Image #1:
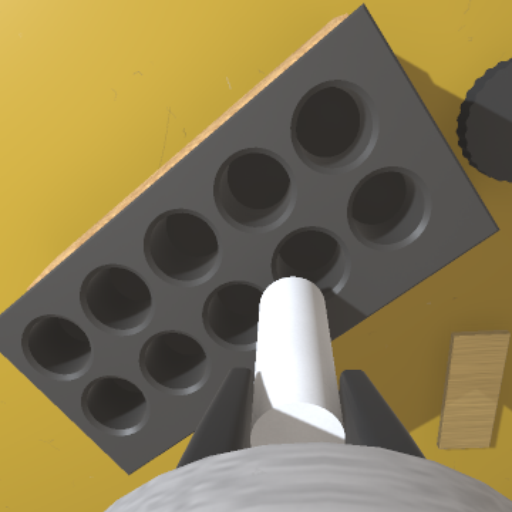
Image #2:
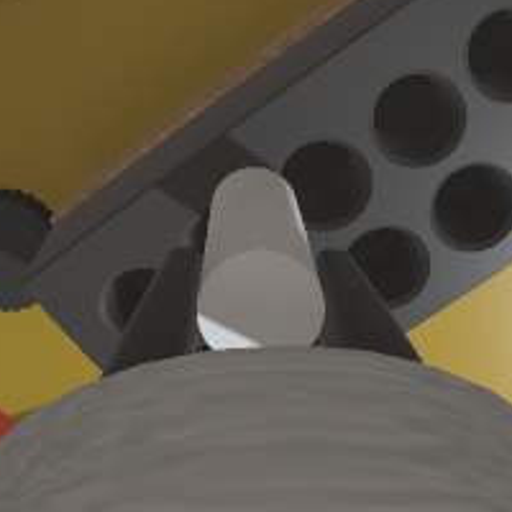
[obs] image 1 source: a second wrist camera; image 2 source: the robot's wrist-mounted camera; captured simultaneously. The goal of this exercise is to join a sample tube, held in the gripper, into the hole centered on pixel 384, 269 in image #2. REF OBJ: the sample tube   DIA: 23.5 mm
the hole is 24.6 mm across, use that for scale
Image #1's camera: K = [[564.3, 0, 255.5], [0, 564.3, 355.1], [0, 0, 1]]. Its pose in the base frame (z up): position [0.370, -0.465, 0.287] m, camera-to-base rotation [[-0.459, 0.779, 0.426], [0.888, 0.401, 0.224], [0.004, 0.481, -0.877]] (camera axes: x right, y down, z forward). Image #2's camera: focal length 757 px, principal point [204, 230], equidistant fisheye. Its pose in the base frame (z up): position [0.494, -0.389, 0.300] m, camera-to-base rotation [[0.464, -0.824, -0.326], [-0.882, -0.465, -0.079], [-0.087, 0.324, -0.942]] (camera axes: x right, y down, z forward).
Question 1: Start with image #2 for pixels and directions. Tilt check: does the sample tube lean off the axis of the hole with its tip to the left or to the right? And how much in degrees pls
2° left

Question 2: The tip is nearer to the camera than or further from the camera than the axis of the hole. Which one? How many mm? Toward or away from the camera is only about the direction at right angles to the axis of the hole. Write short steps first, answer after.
Image #2: tip at [253, 208], hole at [384, 269]
Image #1: tip at [292, 305], hole at [183, 249]
Let g be the gap along the axis, d the offset away from image #2's camera, and s the offset to the right in image #2
s ≈ -31.8 mm
In image #2 it looks -29.2 mm out along the axis: 0.46 g + 0.88 d + 0.14 s = -29.2
In image #1 it looks -3.7 mm out along the axis: 0.3 g - 0.62 d + 0.73 s = -3.7
Solving: g = 3.3 mm, d = -29.9 mm
=> 29.9 mm nearer

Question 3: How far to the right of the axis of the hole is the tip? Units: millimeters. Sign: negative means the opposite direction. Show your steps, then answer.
Tip at [253, 208], hole at [384, 269]
Gap along the axis ≈ 3.1 mm
Pushed straight in, it lands at [253, 204]
Its miss has a component of 110.7 px to the left
Scale that way ≈ 3.48 px/mm
Offset = 110.7 / 3.48 = 31.8 mm
=> -31.8
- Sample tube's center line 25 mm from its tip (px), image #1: [293, 340]
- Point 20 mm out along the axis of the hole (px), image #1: [173, 265]
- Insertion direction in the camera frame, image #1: [0.04, -0.43, 0.90]
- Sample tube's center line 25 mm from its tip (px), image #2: [255, 233]
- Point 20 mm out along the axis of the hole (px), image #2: [396, 300]
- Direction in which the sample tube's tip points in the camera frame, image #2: [0.05, -0.28, 0.96]
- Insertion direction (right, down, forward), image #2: [0.04, -0.38, 0.92]
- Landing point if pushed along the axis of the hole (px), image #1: [292, 302]

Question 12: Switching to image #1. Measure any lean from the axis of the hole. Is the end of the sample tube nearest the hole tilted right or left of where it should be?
left

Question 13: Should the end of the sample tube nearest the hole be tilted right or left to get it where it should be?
right

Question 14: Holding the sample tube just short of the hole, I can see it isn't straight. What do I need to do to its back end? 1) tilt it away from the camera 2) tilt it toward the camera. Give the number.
2

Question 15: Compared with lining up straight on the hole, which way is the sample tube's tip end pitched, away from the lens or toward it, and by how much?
Toward the lens, 6°
